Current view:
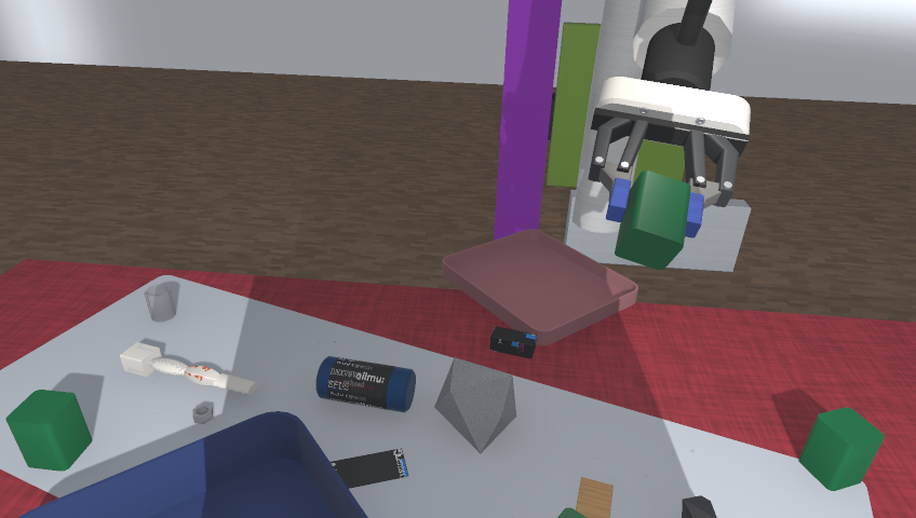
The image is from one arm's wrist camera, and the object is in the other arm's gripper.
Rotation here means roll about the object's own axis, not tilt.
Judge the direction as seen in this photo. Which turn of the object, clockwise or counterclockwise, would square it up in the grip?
Counterclockwise

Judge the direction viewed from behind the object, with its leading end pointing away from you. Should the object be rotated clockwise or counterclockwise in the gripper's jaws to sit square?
Clockwise

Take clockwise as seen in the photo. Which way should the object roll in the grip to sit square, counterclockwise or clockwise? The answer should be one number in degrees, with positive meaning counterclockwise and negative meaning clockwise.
10
